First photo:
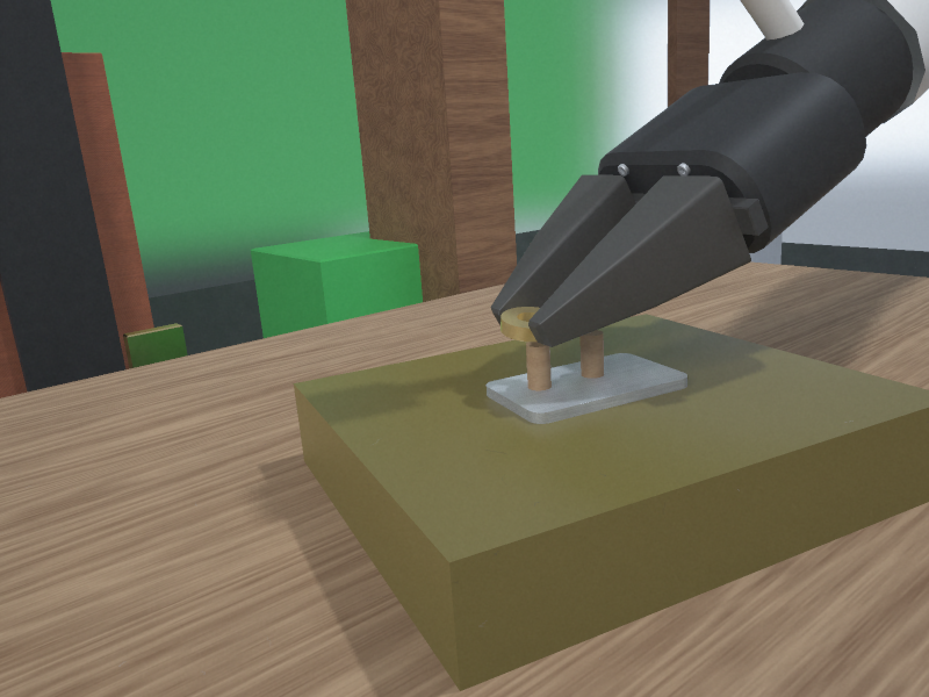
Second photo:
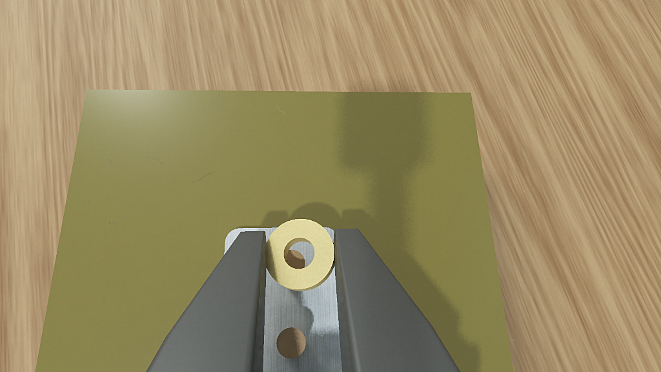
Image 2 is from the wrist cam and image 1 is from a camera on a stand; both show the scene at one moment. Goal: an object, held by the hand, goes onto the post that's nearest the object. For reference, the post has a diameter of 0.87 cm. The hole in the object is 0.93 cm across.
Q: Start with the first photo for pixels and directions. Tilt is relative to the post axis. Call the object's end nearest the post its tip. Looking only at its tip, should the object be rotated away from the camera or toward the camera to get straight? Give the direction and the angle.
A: Toward the camera, 8°
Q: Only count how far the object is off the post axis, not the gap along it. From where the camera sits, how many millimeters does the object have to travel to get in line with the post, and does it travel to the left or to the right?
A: 3 mm, to the right
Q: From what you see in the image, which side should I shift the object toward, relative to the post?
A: The right
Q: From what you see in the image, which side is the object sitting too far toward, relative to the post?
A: The left
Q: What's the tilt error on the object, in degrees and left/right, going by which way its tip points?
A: 5° left
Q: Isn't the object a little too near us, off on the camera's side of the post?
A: No
